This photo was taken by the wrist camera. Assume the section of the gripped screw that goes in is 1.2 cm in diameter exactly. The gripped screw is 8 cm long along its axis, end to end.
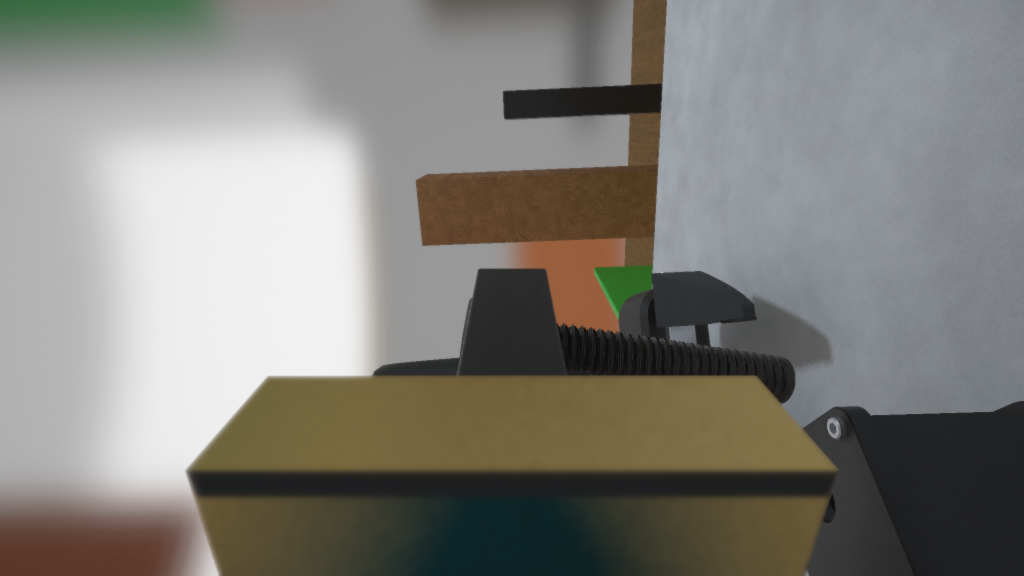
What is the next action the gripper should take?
Swing the gripped screw's tail end 9 degrees down in the image and 7 degrees away from the camera, pivoting on its tip. Shift the gripped screw 29 mm down in the image and 25 mm away from the camera. Then guide it straight in.
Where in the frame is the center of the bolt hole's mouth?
(820,497)
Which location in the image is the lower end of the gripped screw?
(781,380)
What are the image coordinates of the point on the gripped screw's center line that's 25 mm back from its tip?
(684,365)
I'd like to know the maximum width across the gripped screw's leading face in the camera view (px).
46
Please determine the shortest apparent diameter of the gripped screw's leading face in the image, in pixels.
28
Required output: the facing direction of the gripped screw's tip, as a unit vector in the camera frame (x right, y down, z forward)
[0.99, 0.16, 0.04]
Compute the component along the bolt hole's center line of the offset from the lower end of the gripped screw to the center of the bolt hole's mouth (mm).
17
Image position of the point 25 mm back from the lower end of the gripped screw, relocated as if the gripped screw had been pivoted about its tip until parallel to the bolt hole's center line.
(680,383)
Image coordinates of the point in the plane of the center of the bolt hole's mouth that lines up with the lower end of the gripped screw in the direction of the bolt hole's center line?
(851,378)
